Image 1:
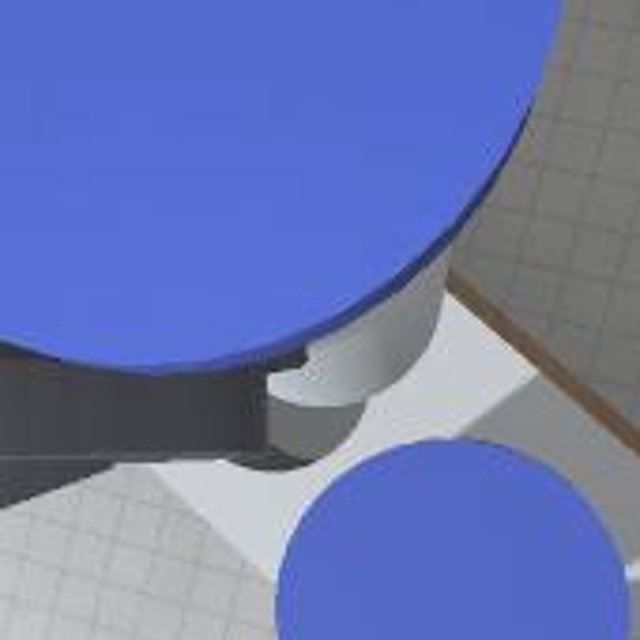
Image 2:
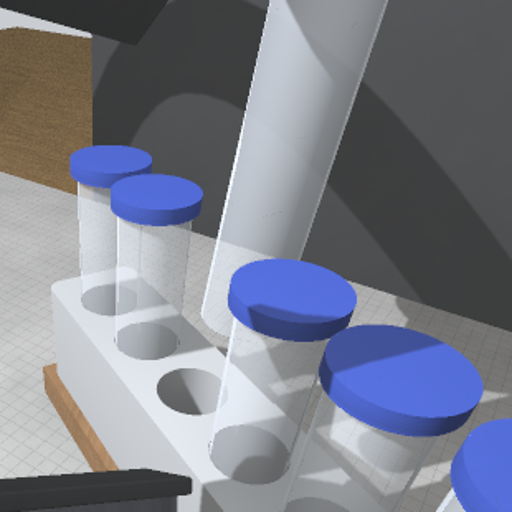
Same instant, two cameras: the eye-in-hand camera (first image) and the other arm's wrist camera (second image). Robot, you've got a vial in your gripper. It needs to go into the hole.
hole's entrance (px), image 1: (272, 373)
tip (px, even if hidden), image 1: (326, 292)
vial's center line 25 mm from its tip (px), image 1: (310, 264)
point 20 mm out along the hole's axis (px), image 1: (247, 369)
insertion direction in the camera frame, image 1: [0.26, -0.05, 0.96]
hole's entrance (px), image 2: (192, 390)
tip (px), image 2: (238, 320)
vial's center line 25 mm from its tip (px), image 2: (256, 255)
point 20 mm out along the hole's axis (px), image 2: (198, 348)
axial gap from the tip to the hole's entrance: 29.6 mm
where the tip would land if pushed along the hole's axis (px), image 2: (225, 384)
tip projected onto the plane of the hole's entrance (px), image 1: (353, 310)

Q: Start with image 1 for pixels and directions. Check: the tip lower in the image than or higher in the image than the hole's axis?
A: higher

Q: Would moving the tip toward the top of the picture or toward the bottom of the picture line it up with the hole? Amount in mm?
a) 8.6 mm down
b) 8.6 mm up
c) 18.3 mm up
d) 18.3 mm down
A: a

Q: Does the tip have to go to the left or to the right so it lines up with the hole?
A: left

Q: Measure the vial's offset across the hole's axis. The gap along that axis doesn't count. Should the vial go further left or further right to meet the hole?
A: left

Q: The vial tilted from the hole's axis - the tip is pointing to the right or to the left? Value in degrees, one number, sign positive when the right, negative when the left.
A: -4

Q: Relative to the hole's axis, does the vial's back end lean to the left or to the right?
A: right

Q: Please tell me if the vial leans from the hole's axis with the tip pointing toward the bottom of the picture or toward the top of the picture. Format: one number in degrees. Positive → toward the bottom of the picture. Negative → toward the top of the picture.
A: 2

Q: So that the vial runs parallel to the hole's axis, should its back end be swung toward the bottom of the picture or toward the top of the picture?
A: down

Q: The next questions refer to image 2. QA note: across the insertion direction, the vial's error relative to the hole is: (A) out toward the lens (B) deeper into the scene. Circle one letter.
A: B

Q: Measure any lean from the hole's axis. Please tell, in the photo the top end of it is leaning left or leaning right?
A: right

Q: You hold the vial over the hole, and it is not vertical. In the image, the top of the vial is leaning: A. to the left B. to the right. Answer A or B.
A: B
